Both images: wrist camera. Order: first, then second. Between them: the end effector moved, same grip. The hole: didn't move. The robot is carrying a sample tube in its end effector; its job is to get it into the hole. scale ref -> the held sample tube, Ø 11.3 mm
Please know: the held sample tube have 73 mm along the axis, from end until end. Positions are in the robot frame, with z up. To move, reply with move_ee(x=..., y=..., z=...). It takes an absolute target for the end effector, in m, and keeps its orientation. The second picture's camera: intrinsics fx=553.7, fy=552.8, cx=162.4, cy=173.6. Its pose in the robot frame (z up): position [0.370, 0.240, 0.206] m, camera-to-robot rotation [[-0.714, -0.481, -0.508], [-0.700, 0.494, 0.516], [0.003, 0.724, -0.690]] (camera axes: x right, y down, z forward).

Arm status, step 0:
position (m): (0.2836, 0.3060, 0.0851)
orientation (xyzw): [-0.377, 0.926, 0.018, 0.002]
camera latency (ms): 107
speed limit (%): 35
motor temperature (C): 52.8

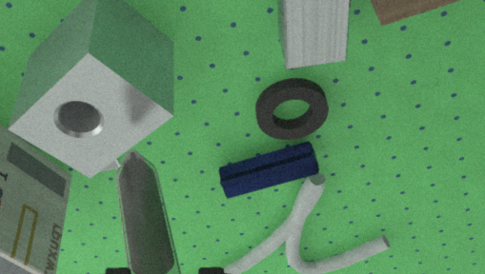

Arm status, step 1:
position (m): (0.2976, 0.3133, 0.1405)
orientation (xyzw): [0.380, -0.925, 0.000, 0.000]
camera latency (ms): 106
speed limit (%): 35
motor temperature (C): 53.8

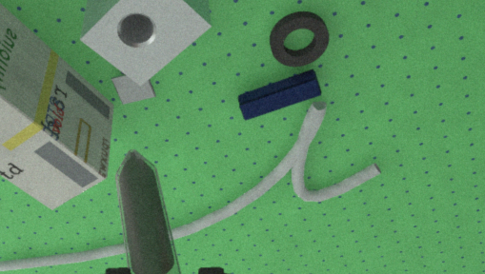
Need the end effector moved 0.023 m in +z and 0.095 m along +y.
move_ee(x=0.2976, y=0.4083, z=0.1635)
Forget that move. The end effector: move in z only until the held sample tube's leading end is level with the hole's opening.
move_ee(x=0.2976, y=0.3133, z=0.0789)
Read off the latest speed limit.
35%
